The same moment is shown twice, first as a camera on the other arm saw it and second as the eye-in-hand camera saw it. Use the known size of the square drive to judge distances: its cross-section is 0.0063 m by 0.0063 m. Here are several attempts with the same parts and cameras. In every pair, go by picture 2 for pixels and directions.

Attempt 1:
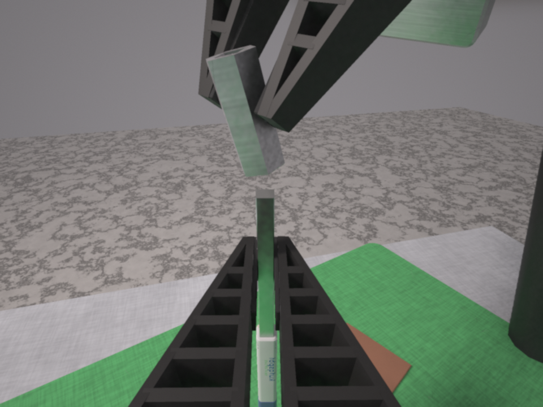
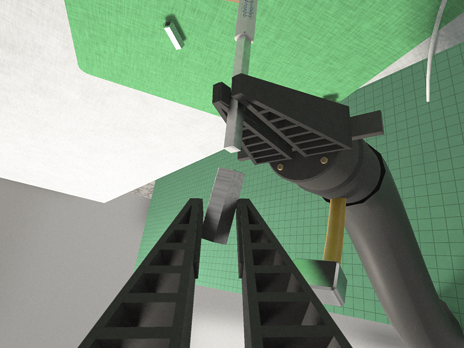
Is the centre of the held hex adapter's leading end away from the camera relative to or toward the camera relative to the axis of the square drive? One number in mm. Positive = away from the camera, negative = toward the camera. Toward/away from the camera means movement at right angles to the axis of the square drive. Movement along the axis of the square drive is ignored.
2
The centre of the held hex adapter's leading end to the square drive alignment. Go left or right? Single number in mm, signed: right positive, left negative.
-1
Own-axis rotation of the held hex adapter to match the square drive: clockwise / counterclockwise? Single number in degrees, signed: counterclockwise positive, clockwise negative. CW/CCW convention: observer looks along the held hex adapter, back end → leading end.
16
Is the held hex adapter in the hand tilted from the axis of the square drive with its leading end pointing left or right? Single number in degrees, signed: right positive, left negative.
9
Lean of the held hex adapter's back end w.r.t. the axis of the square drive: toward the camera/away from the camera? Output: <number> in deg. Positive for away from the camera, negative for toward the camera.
11
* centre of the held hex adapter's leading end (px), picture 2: [231, 171]
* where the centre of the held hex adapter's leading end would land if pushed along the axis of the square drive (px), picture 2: [233, 151]

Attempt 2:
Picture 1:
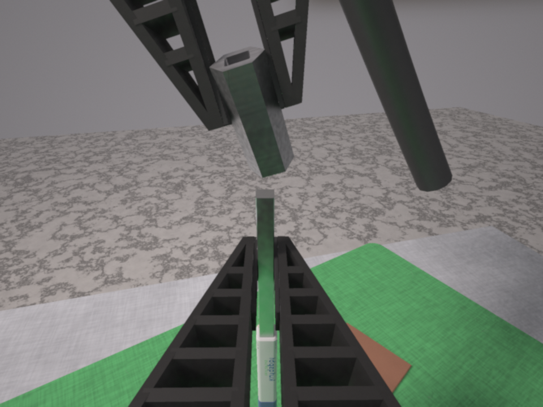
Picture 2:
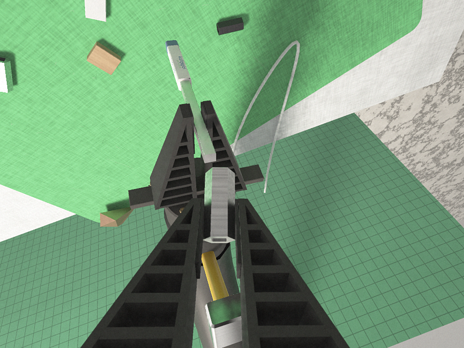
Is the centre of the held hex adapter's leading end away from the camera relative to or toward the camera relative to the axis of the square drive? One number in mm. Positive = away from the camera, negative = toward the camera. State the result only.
1
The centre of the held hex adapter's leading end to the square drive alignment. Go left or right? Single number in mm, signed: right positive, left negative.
-2
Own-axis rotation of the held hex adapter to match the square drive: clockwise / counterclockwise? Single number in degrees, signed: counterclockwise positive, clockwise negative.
-3
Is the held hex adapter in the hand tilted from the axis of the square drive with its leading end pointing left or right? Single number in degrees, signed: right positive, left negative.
18
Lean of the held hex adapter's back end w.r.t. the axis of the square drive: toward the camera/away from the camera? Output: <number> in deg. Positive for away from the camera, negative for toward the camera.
10
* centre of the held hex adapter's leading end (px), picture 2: [220, 172]
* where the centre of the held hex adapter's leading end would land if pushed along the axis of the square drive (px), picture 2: [214, 157]
